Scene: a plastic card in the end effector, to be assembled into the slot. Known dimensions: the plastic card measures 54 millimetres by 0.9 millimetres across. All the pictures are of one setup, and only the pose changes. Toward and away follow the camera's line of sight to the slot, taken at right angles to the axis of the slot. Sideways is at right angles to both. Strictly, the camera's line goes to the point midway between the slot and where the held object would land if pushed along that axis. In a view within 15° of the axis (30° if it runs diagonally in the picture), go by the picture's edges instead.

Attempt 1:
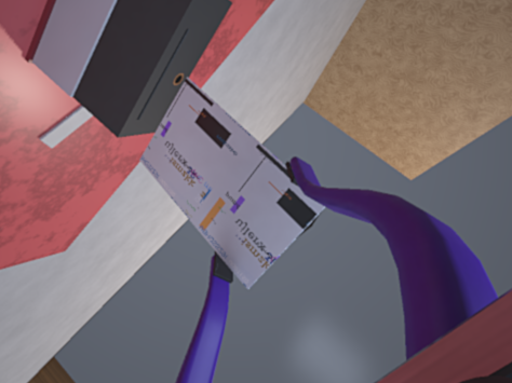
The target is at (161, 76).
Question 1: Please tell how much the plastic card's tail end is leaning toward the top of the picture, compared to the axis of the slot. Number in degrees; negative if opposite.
-5
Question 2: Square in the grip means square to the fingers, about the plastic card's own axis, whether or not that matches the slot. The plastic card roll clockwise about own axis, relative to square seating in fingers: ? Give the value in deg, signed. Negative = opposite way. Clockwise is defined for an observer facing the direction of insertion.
0
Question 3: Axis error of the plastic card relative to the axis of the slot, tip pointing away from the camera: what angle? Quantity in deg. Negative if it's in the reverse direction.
9

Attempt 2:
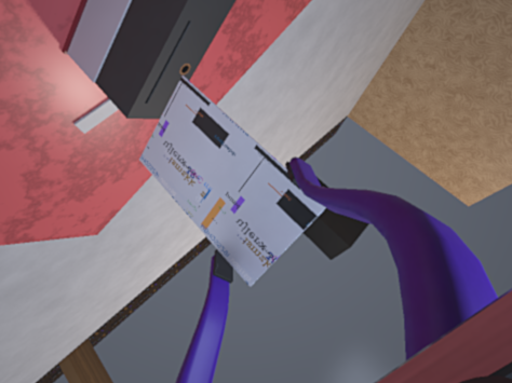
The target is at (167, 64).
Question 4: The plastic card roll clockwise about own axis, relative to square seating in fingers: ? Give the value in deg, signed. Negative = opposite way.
-4
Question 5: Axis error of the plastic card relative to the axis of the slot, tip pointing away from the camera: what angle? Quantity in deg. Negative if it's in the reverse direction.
-1

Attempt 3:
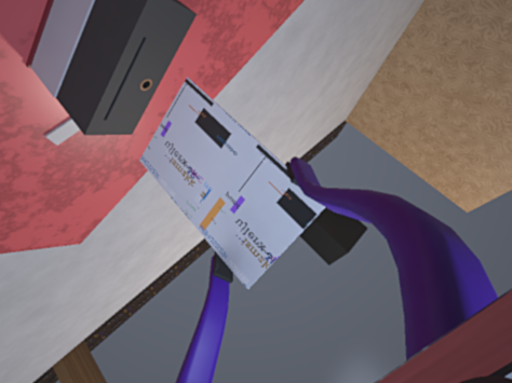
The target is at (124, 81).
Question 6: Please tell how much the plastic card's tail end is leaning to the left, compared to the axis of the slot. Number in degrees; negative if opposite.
0
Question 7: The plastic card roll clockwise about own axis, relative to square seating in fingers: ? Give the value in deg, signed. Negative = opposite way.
0
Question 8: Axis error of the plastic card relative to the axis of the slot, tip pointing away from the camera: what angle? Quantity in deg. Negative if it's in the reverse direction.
0
